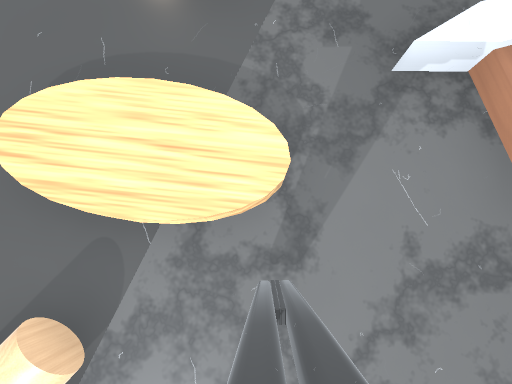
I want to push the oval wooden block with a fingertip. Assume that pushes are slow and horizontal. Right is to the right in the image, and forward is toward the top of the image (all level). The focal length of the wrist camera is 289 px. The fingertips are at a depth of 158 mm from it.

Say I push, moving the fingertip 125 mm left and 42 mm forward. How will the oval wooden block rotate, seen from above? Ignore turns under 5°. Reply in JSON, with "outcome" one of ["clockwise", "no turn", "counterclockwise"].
{"outcome": "no turn"}

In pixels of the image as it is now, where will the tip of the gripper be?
(56, 209)
